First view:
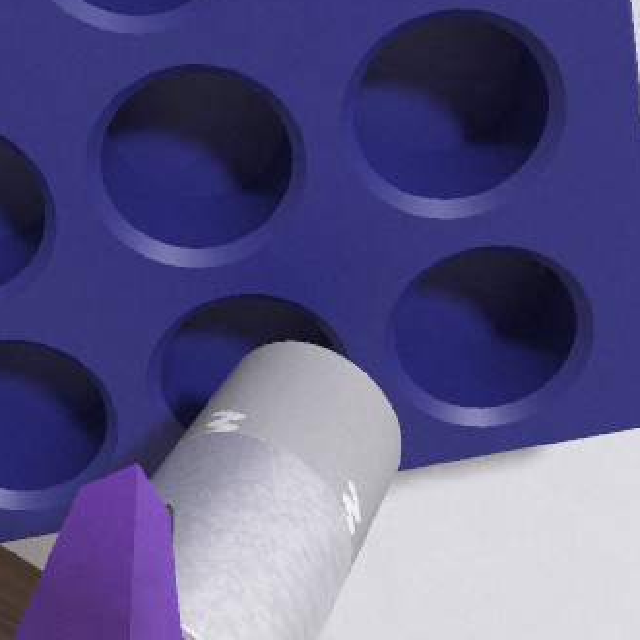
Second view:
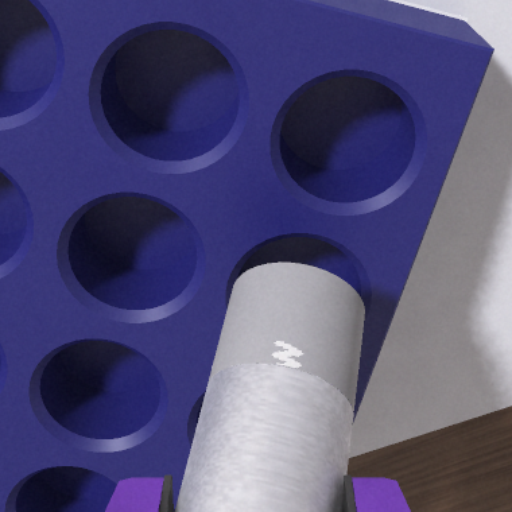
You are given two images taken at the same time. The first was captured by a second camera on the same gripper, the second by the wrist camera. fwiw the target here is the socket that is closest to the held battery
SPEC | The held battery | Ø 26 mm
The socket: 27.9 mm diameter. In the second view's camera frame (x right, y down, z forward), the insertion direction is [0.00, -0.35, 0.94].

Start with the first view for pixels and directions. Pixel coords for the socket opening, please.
(249, 383)
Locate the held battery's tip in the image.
(311, 423)
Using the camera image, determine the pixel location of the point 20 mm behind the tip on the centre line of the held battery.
(255, 515)
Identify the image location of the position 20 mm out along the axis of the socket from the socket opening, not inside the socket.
(254, 470)
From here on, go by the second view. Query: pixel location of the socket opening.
(298, 298)
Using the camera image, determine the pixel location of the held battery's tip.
(298, 303)
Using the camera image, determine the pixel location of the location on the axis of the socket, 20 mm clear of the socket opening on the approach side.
(303, 354)
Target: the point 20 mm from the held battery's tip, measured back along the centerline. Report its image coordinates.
(280, 397)
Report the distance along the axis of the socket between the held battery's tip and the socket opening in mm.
16.7 mm
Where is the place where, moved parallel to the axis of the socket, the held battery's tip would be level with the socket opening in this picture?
(294, 259)
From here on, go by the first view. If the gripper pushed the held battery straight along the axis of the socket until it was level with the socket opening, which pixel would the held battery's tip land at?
(302, 354)
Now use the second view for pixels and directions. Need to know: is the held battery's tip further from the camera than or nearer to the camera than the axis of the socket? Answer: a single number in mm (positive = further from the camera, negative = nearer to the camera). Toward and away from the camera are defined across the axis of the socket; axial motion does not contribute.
-9.6
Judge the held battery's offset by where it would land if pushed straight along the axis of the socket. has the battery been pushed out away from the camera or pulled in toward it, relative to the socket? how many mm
pulled in toward the camera, 9.6 mm
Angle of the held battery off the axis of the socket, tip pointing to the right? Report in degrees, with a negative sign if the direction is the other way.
13
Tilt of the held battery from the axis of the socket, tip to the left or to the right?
right
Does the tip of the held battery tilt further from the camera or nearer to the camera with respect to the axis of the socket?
nearer
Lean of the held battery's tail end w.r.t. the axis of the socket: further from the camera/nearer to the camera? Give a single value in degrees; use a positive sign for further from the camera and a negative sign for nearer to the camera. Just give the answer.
22
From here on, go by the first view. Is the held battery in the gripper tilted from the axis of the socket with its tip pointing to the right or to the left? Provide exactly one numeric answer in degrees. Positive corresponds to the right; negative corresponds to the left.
25
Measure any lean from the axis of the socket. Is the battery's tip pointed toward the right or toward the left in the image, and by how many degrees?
Toward the right, 25°
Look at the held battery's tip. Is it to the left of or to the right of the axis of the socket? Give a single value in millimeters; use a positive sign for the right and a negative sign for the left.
8.5
